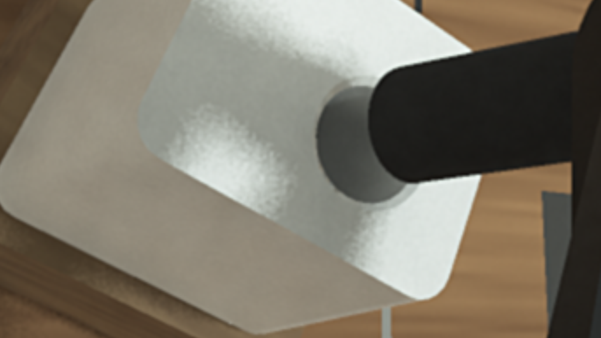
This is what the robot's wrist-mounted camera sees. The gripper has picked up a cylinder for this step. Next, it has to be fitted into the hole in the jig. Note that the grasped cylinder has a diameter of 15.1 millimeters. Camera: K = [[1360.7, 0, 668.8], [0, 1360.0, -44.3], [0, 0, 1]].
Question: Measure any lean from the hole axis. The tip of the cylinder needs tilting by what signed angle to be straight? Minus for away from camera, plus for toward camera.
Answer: -8.0°

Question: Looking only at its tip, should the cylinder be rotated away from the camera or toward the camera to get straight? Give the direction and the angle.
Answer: Away from the camera, 8.0°

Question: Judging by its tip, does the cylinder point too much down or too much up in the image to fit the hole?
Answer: up

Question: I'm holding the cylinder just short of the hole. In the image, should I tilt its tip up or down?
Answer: Down

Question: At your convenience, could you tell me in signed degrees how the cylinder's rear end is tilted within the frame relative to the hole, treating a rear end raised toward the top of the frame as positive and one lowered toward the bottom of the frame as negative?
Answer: -7.1°

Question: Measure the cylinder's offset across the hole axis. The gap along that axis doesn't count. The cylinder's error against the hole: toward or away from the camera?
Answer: Toward
